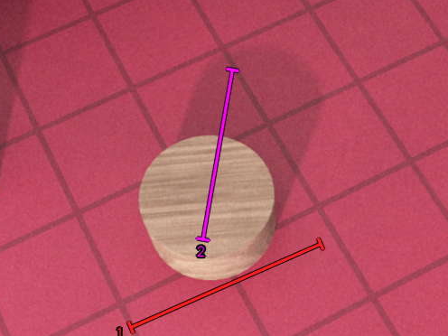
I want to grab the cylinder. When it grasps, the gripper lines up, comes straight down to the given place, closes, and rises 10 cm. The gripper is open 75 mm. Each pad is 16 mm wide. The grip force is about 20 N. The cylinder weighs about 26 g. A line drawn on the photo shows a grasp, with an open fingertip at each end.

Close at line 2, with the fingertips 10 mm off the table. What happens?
A finger hits the cylinder on the way in.
